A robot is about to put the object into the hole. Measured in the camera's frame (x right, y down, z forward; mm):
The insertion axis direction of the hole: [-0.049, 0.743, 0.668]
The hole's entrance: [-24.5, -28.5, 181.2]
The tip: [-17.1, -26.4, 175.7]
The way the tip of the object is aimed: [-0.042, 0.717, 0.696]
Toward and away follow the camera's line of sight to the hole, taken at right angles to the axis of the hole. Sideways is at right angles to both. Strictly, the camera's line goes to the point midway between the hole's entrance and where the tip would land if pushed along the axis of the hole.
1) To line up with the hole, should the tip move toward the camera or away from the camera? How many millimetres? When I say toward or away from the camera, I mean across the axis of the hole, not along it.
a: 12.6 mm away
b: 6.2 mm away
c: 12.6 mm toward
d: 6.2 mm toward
b
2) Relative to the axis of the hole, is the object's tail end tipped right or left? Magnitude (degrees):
left, 1°
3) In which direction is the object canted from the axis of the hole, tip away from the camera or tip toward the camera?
away
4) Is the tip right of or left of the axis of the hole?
right
